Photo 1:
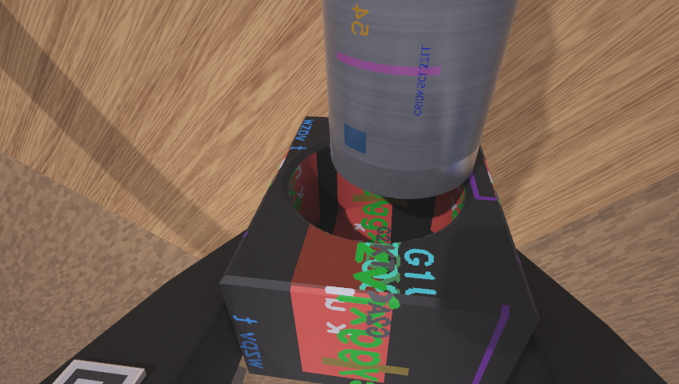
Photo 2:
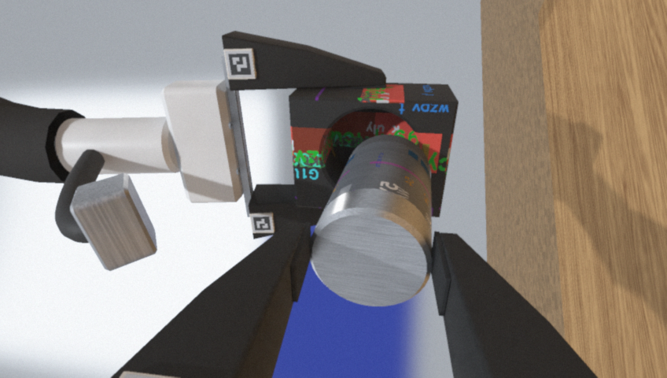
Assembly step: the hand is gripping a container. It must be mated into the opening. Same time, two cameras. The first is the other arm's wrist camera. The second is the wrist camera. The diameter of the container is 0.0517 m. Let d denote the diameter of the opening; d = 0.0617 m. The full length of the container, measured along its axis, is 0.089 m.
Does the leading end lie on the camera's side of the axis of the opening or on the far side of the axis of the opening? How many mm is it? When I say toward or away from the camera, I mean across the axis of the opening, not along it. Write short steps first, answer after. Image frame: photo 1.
Photo 1: leading end at (400, 156), opening at (375, 176)
Photo 2: leading end at (388, 172), opening at (370, 158)
Let g be the gap along the axis, d the offset away from photo 1's camera, and s the offset to the right in photo 1
s ≈ 8.3 mm
In photo 1 it looks 8.2 mm out along the axis: 0.83 g + 0.56 d - 0.02 s = 8.2
In photo 2 it looks 12.6 mm across the axis (right is positive): 1.0 d + 0.09 s = 12.6
Solving: g = 2.1 mm, d = 11.9 mm
Final answer: Far side, 11.9 mm
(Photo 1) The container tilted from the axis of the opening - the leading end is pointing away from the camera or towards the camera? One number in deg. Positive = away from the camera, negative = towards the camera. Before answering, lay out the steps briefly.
Leading end at (400, 156)
50 mm back along its center line: (415, 9)
If it were straight, that would be at (415, 6)
The difference has a component of 2.7 px towards the camera
At about 0.66 px/mm, that's 2.7 / 0.66 = 4.1 mm
Its back end leans asin(4.1 / 50) = 5° that way, so its leading end points away from the camera
Final answer: +5
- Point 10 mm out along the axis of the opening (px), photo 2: (369, 164)
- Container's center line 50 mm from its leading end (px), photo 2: (378, 214)
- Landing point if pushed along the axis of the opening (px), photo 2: (388, 171)
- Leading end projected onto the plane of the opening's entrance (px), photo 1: (400, 160)
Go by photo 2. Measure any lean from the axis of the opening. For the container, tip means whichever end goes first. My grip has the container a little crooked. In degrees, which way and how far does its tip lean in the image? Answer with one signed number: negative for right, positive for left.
-5°
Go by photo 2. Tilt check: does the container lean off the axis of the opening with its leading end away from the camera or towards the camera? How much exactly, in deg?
0°
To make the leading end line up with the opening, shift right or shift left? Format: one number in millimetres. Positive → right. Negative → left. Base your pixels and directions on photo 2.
-12.0
